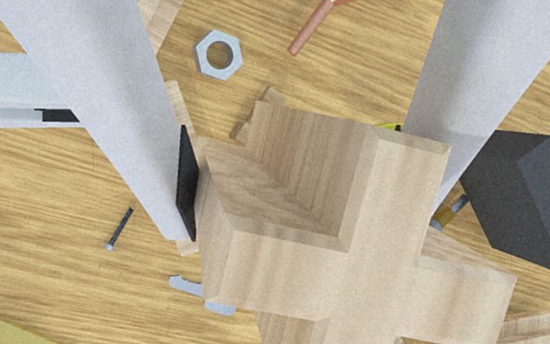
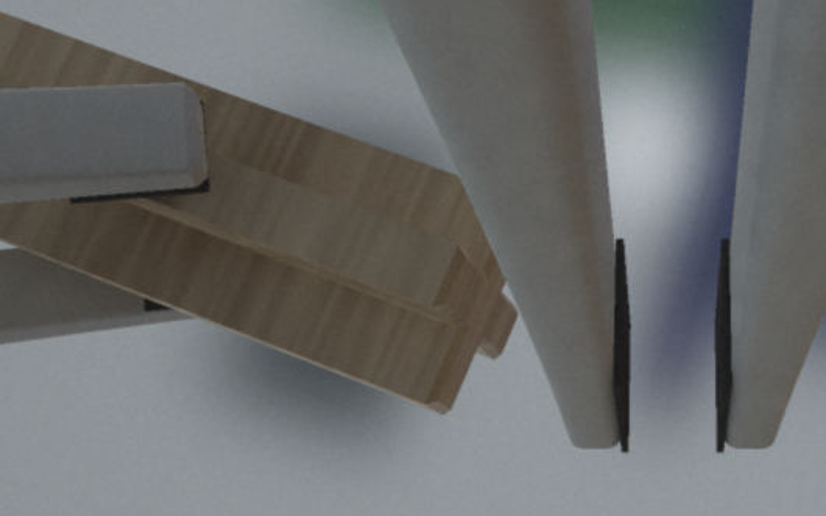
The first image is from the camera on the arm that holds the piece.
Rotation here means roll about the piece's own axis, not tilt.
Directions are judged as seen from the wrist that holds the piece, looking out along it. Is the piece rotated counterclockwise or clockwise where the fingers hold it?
Clockwise
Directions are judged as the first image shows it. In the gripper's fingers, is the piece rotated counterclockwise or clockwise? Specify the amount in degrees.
Clockwise, 14°
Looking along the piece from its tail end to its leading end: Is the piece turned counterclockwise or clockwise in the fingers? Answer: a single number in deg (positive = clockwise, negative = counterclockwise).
14
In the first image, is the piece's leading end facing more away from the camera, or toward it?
Away
